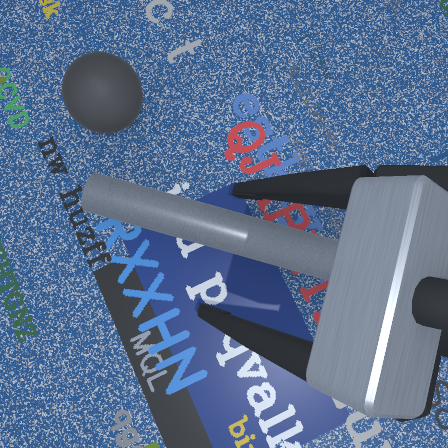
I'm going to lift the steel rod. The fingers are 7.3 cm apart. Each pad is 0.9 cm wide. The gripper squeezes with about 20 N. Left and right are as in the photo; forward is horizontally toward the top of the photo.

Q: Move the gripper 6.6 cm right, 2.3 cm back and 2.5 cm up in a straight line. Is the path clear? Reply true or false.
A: true
